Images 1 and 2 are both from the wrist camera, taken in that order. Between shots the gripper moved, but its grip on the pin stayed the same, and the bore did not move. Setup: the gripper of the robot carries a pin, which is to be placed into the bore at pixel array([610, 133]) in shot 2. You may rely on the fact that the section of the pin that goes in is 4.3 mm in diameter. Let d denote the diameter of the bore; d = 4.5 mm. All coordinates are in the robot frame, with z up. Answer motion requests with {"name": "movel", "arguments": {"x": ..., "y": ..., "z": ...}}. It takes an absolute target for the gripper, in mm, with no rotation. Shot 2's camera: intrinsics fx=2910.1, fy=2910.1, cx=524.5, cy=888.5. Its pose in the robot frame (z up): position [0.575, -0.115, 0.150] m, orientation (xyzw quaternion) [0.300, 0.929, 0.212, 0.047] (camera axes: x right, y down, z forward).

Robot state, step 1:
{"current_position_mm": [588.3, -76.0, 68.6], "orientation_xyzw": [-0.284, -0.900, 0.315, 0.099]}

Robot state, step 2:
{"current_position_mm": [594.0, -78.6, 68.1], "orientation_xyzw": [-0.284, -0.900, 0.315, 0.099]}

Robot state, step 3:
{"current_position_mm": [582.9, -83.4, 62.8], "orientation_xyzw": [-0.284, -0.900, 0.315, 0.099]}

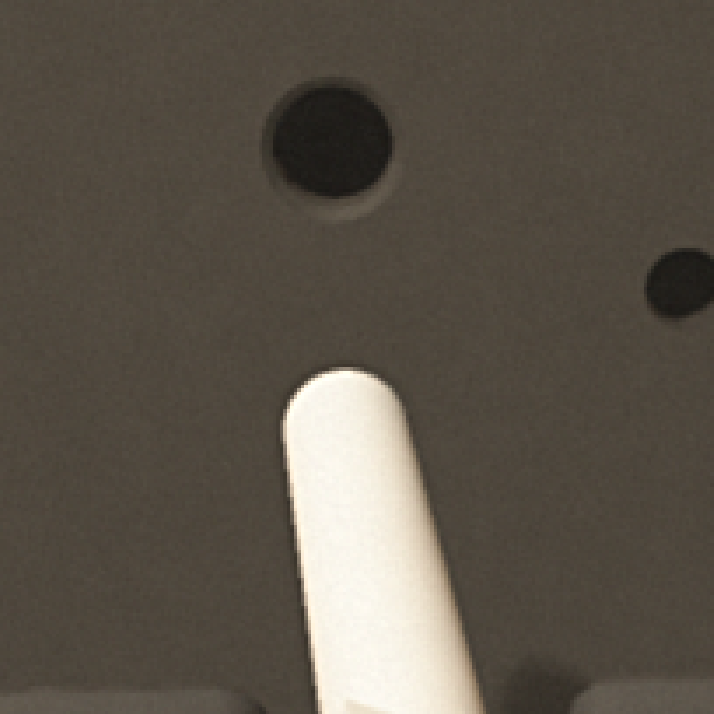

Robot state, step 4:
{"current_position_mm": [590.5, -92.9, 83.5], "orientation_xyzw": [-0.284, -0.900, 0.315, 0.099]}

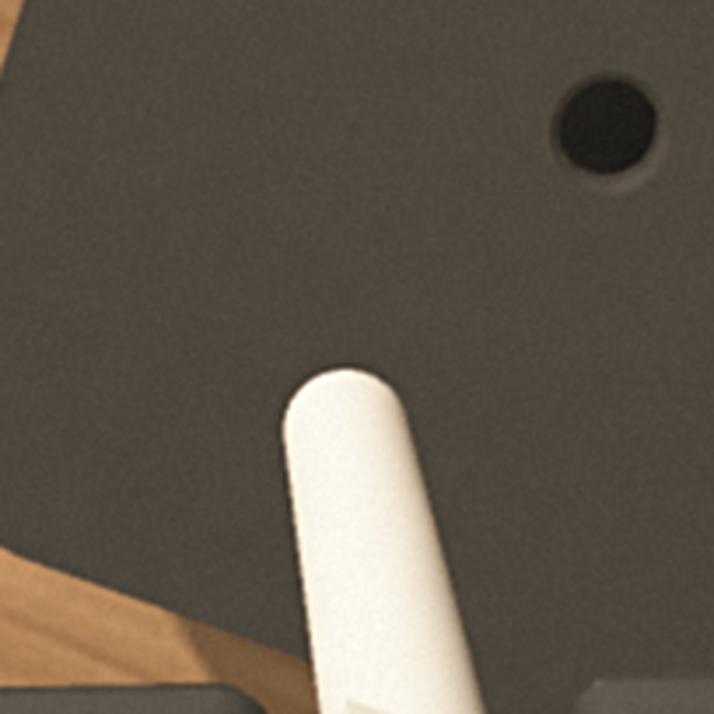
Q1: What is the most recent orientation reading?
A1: [-0.284, -0.900, 0.315, 0.099]

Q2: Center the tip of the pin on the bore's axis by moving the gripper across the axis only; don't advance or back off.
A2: {"name": "movel", "arguments": {"x": 578.7, "y": -90.0, "z": 83.5}}

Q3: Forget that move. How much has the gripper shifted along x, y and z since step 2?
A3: [-3.5, -14.3, 15.4]
